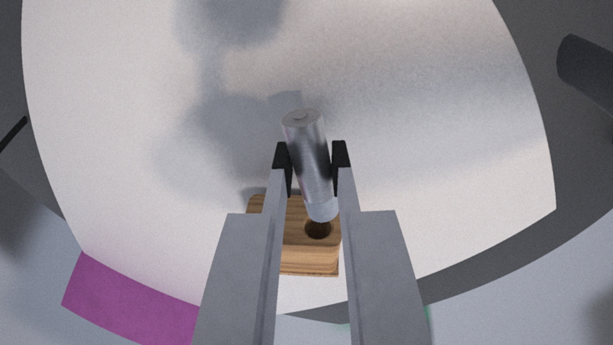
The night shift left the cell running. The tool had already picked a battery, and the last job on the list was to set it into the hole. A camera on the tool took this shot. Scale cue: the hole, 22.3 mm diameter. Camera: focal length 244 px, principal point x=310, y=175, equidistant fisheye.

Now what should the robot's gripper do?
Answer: Swing the battery's rear end 10 degrees right and 5 degrees toward the camera, pivoting on its leading end. Shift the battery 3.6 mm left and 10.8 mm away from the camera. Then push it straight in.
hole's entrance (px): x=317, y=226
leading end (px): x=323, y=210
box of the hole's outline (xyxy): [304, 215, 331, 238]
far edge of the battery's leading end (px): x=323, y=198
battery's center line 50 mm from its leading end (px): x=308, y=149
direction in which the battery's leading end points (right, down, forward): [0.19, 0.74, 0.64]
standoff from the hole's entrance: 38.0 mm
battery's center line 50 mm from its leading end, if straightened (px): x=325, y=153
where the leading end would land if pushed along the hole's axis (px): x=322, y=237
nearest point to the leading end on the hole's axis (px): x=318, y=197
